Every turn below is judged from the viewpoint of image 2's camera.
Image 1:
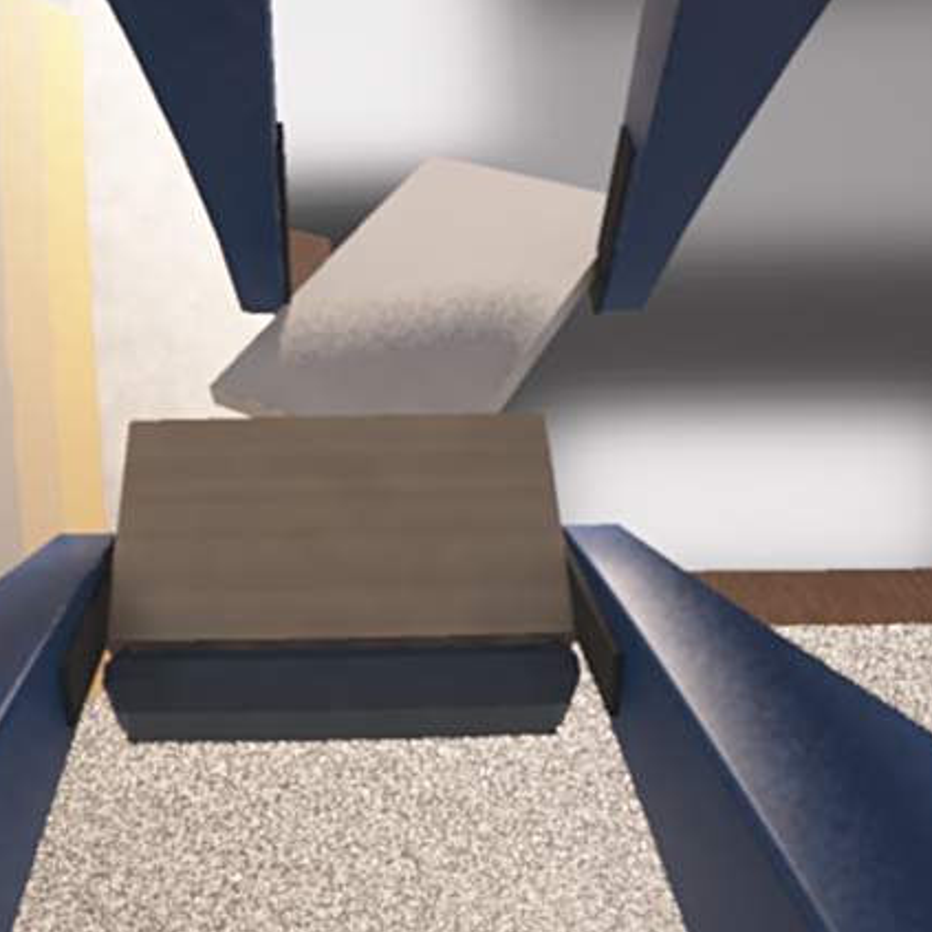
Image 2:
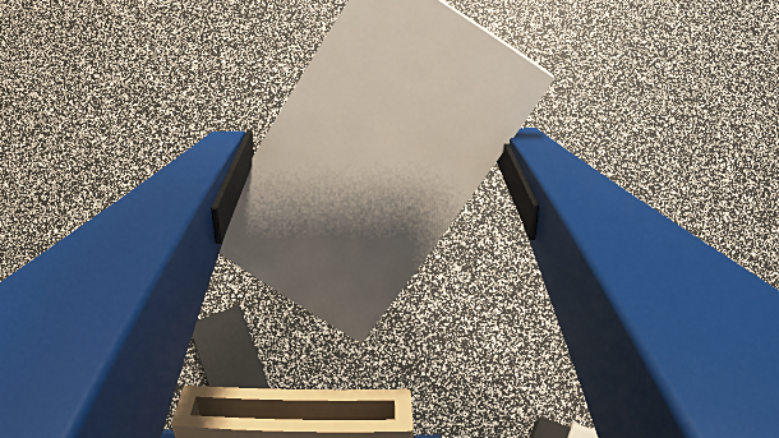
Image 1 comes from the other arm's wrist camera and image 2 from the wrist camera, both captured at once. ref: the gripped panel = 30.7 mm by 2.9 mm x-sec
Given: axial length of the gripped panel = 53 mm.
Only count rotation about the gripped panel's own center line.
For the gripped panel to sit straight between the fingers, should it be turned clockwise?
No
